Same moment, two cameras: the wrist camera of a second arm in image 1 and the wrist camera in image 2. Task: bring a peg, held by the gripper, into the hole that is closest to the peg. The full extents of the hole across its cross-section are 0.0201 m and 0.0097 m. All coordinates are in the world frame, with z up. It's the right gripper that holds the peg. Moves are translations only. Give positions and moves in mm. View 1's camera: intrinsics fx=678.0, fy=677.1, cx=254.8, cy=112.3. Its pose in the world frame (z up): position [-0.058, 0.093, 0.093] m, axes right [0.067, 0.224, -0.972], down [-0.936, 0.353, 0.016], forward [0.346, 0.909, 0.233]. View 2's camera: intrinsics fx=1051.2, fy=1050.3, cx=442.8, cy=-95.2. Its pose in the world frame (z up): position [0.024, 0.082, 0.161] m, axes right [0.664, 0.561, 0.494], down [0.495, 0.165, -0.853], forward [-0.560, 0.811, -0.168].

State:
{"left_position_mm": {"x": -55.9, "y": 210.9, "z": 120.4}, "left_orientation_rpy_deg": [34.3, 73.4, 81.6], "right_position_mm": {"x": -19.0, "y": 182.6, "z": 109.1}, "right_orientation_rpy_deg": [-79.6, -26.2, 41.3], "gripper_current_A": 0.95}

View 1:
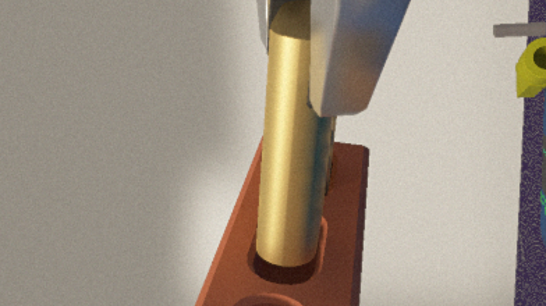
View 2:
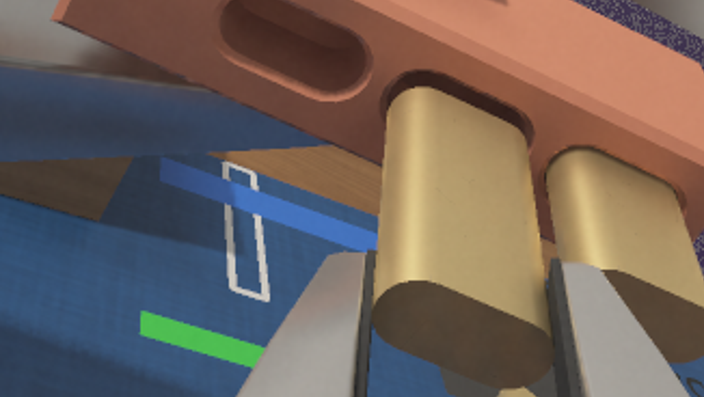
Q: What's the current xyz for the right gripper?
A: {"x": -19.0, "y": 182.6, "z": 109.1}
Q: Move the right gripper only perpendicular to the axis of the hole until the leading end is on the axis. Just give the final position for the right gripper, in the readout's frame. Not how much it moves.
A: {"x": -19.0, "y": 182.6, "z": 109.2}
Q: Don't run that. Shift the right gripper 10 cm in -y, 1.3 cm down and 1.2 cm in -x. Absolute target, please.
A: {"x": -31.0, "y": 82.6, "z": 96.1}
